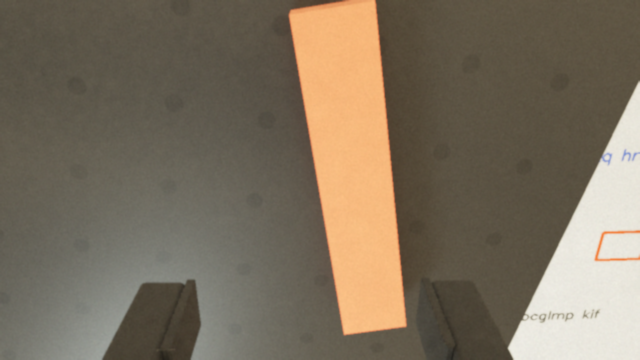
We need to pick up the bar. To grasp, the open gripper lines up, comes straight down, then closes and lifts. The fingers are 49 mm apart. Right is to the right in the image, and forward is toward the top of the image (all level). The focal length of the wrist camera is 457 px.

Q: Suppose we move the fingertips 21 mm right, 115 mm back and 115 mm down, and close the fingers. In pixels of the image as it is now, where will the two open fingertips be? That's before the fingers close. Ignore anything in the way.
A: (304, 327) and (392, 327)

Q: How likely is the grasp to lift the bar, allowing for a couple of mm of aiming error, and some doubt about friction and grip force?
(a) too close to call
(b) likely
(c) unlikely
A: c

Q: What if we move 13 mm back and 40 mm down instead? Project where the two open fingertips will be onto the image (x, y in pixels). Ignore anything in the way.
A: (231, 251) and (386, 250)

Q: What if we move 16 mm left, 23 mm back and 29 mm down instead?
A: (174, 298) and (336, 297)

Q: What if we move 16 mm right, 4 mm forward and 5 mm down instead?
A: (271, 271) and (483, 269)

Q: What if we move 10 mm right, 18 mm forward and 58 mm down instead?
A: (261, 137) and (413, 137)

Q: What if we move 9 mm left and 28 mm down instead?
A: (188, 235) and (365, 235)

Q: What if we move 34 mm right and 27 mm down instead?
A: (343, 234) and (517, 234)
